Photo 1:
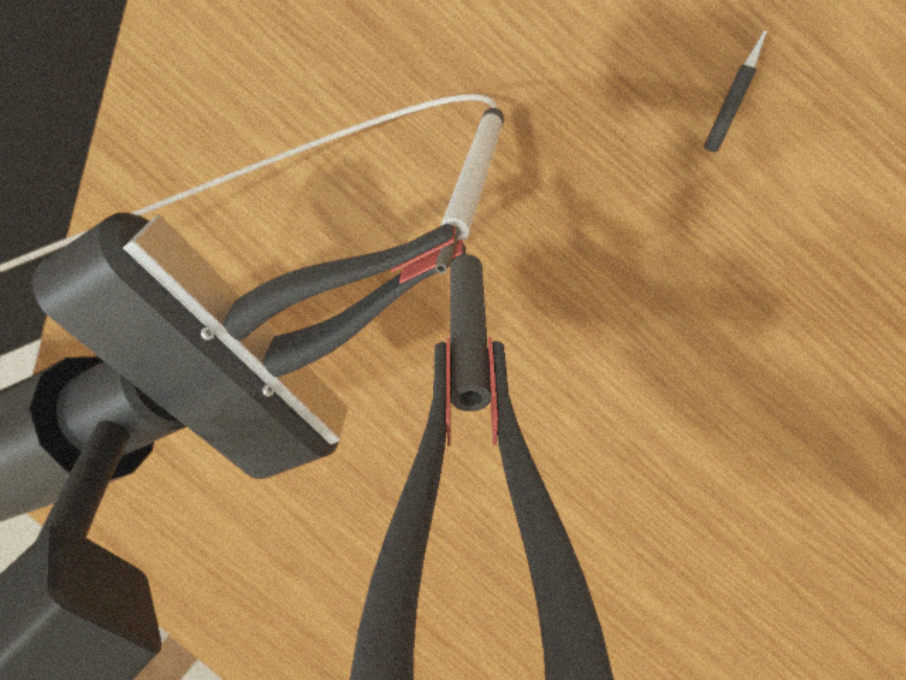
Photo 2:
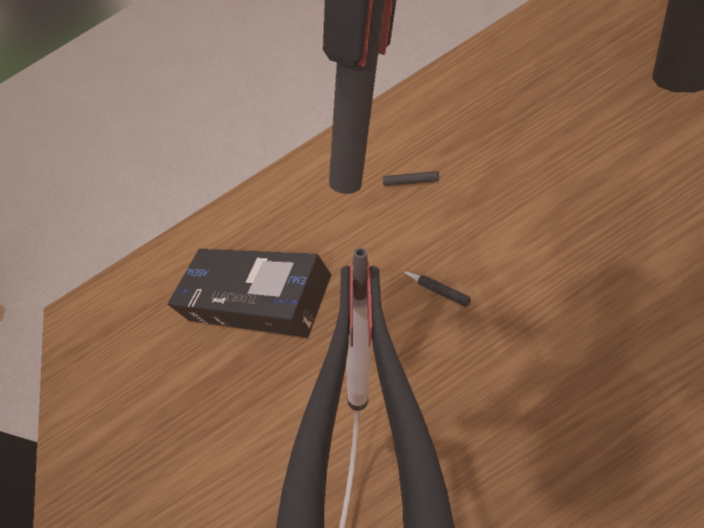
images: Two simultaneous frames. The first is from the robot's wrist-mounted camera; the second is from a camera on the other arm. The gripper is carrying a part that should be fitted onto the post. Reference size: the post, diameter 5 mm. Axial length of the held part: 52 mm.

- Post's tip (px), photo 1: [441, 268]
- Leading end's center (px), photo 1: [466, 266]
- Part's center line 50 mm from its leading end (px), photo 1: [470, 392]
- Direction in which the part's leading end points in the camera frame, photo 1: [0.00, -0.69, 0.72]
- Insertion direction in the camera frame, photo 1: [0.19, -0.68, 0.71]
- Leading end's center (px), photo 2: [345, 185]
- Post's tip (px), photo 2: [360, 252]
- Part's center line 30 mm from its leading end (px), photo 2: [355, 81]
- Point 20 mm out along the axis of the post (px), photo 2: [361, 204]
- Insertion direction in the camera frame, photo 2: [0.00, 0.60, 0.80]
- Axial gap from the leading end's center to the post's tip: 12.8 mm
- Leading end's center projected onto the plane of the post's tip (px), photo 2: [345, 215]
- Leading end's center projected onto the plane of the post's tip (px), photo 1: [473, 243]
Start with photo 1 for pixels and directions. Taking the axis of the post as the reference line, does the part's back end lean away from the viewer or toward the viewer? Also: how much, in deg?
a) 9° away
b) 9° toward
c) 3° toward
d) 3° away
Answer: c
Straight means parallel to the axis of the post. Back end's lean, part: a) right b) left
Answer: a
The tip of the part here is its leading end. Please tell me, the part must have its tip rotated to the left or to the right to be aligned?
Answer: To the right.
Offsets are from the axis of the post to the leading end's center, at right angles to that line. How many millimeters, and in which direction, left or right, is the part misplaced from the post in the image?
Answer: 7.5 mm, right
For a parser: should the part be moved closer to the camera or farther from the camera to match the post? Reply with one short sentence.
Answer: It should be moved farther from the camera.
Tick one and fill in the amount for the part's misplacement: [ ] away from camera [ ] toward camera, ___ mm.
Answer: Toward camera, 13.8 mm
